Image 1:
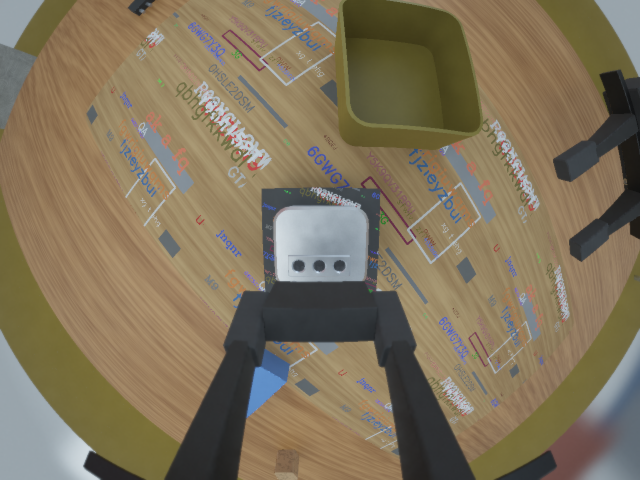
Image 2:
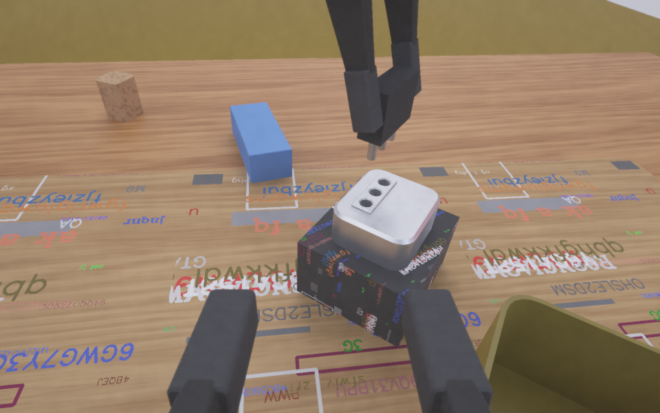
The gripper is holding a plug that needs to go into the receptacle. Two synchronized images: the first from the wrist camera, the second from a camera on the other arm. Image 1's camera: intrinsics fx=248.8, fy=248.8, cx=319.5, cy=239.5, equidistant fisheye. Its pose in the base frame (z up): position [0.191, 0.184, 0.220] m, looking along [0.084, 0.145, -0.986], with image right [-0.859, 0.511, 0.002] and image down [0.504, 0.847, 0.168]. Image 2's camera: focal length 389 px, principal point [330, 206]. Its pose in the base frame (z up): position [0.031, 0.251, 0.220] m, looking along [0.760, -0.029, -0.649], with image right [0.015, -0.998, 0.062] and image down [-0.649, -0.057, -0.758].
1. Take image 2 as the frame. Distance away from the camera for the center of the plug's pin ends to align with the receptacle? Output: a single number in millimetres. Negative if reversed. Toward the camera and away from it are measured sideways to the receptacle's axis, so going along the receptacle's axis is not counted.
-0.1
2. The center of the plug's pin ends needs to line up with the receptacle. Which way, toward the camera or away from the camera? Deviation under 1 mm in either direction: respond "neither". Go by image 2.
neither
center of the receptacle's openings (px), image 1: [319, 266]
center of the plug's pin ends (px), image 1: [319, 285]
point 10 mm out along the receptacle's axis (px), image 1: [319, 271]
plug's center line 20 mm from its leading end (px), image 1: [319, 303]
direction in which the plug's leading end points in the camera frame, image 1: [0.00, -0.17, 0.99]
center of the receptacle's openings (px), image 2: [375, 191]
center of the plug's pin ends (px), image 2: [381, 148]
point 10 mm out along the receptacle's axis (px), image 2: [377, 178]
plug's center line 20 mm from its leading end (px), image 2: [386, 114]
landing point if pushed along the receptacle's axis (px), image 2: [373, 191]
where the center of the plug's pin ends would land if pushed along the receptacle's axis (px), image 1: [319, 267]
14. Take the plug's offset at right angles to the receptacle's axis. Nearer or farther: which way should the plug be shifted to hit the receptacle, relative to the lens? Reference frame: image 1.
Nearer
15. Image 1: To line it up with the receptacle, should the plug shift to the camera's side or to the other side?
the camera's side
